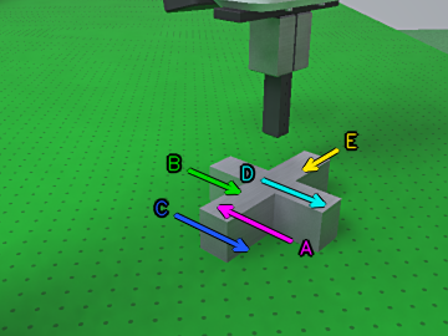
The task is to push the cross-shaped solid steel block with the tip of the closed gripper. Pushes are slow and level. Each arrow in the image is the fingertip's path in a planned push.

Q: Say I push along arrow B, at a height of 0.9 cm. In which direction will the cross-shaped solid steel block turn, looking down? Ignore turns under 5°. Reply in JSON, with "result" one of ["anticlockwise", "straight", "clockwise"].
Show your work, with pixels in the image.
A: The push goes from (189, 170) to (237, 191).
In the image, it goes mostly right.
The center of mass is at (270, 200). Projected to the push's height, it's at (270, 205).
The push's line passes through the center of mass.
Pushing right, through the center of mass, slides it with almost no turn.
Answer: {"result": "straight"}
